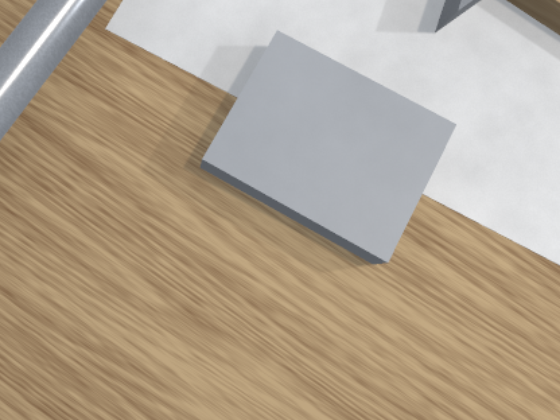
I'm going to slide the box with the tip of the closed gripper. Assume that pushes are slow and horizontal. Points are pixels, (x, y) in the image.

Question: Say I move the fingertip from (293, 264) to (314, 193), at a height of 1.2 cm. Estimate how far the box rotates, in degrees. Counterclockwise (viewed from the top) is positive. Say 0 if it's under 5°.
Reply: 0
